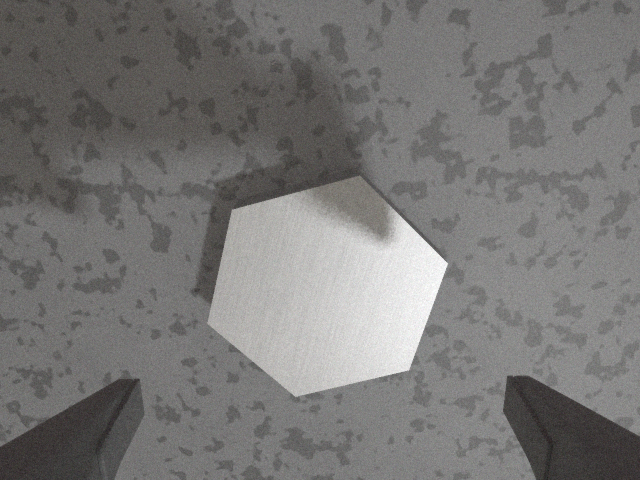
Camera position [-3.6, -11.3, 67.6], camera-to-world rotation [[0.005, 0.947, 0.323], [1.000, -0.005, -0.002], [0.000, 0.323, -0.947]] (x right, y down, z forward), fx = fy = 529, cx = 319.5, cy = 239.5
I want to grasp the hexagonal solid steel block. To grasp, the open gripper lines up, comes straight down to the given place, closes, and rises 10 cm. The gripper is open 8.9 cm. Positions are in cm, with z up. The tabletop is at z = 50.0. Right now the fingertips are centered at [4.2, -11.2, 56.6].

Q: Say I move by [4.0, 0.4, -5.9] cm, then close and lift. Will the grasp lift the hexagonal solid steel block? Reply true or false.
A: false

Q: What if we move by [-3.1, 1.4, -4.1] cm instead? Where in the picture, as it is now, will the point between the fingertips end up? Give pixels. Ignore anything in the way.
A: [368, 225]
